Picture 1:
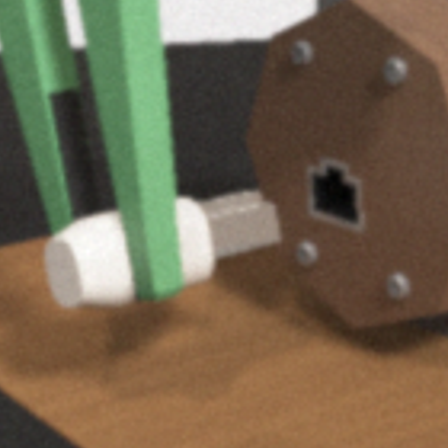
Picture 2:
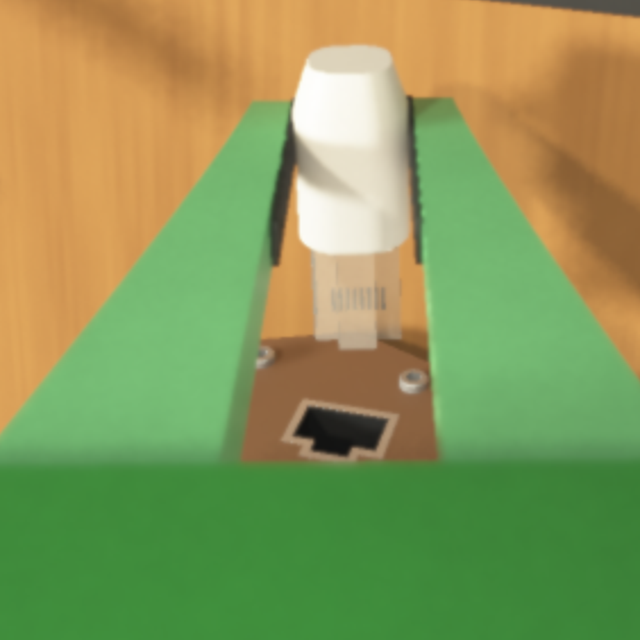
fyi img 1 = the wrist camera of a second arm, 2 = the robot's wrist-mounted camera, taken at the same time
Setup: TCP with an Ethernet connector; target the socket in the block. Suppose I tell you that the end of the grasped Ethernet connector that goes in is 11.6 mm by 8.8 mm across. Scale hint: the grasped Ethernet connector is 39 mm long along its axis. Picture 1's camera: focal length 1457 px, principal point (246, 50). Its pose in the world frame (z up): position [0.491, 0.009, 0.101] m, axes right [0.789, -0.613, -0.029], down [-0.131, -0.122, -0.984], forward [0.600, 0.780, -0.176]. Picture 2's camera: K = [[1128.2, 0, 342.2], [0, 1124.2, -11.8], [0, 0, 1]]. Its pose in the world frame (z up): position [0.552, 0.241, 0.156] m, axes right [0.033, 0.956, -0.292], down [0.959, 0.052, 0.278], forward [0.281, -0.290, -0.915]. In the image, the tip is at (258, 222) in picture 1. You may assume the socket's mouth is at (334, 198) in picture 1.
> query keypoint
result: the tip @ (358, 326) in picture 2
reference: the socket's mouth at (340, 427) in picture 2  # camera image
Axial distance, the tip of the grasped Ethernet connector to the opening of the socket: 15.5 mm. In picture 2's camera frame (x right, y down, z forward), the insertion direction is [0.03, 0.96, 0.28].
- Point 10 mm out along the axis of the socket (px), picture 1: (291, 209)
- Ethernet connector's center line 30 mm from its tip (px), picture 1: (112, 260)
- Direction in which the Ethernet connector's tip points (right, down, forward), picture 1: [0.79, -0.13, 0.60]
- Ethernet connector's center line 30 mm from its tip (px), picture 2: (351, 124)
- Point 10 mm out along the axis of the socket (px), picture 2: (338, 366)
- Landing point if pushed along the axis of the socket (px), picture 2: (361, 422)
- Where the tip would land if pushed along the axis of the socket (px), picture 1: (325, 205)
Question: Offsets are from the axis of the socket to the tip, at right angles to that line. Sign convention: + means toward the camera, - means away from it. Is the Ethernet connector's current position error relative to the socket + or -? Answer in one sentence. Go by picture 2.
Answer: The error is -.
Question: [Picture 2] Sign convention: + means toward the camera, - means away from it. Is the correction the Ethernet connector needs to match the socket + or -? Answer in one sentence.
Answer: The correction is +.
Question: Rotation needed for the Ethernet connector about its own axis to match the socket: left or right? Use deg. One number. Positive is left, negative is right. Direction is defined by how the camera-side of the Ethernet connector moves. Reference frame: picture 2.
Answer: 15
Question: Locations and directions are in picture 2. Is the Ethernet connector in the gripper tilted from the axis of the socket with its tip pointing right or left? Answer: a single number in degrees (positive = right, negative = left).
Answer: 0
